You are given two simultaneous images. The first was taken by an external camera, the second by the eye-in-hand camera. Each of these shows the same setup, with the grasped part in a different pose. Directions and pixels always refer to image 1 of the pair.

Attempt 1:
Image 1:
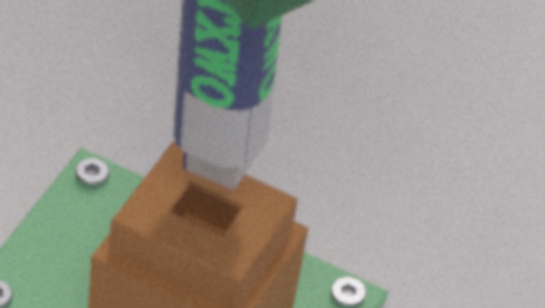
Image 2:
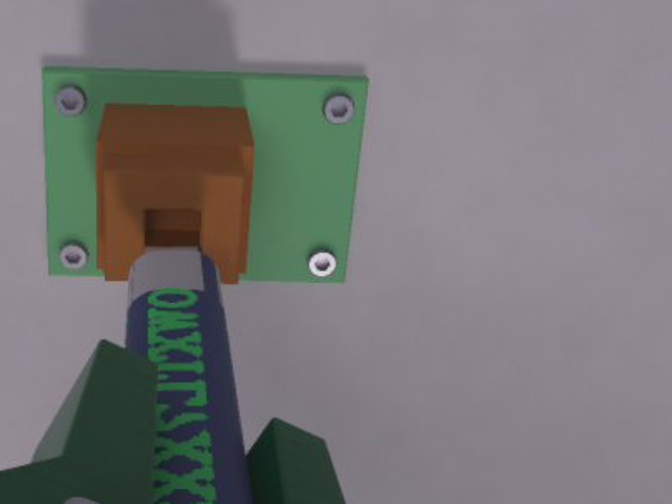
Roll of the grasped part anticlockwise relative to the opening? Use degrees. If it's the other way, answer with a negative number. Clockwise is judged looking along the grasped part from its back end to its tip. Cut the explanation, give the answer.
1

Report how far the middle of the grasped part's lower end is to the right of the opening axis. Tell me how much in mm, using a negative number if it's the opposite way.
1.0

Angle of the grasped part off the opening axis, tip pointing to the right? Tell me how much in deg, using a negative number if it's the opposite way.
2

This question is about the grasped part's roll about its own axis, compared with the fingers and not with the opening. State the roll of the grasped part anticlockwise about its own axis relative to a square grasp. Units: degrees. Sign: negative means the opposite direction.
28

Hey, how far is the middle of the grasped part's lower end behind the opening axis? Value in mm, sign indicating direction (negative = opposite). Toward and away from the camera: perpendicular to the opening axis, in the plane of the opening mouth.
2.9

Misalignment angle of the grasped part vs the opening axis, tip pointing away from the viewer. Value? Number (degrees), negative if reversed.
-1
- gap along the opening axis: 6.8 mm

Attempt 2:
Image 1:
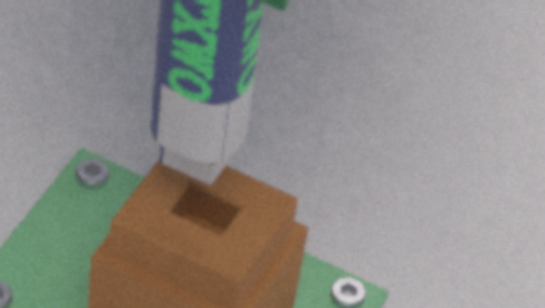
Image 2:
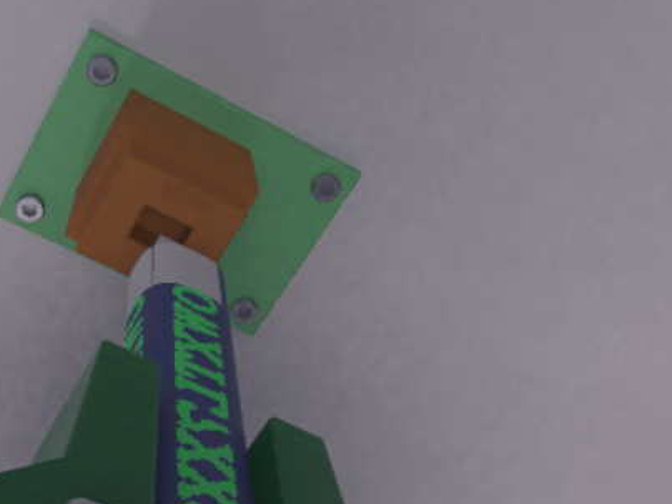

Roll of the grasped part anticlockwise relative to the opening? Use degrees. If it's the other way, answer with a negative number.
0

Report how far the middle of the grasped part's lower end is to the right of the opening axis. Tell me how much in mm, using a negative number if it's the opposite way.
-2.5

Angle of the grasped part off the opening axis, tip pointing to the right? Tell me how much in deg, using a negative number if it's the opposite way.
1

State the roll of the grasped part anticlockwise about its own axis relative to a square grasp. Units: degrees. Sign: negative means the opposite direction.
0

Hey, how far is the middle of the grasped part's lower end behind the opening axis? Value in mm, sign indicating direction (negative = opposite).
-0.7

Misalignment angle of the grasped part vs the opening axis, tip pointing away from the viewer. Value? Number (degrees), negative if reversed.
0
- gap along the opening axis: 11.4 mm

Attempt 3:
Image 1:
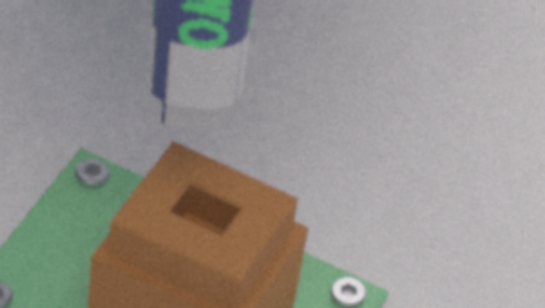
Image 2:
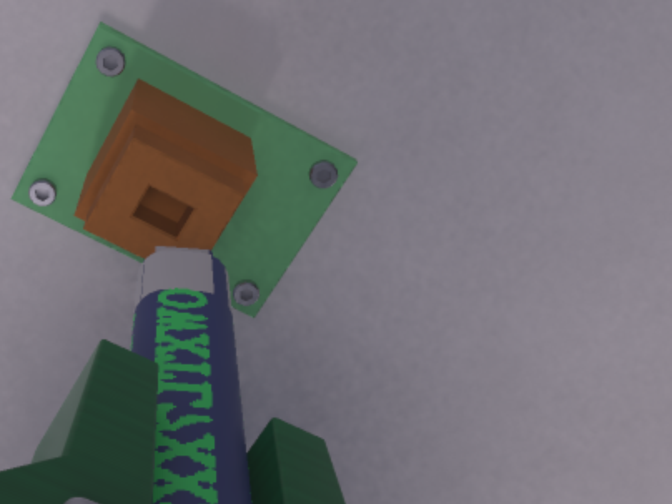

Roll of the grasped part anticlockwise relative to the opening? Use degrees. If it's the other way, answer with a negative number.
24

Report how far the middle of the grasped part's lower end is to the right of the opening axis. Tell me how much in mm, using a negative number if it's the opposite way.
-3.7

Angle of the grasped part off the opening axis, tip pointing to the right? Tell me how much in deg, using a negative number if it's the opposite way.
1

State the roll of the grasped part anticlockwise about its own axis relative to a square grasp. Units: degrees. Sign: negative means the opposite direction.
24

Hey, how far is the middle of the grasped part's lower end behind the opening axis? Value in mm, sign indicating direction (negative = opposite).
-0.8

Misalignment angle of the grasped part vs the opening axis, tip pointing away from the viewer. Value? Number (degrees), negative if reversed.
0
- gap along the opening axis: 22.0 mm
